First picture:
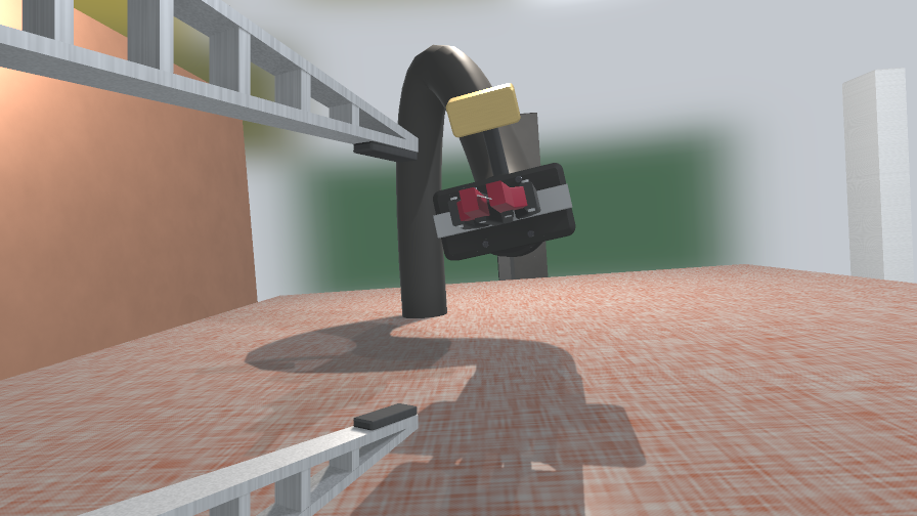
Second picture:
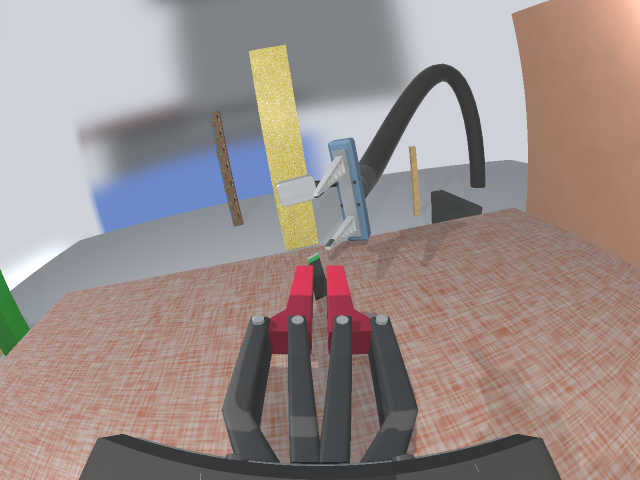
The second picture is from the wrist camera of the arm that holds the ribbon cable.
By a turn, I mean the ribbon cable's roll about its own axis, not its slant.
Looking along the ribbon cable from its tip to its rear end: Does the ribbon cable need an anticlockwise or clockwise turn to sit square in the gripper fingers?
anticlockwise
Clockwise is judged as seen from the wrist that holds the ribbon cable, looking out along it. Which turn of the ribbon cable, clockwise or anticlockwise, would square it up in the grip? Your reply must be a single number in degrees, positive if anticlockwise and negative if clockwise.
-28
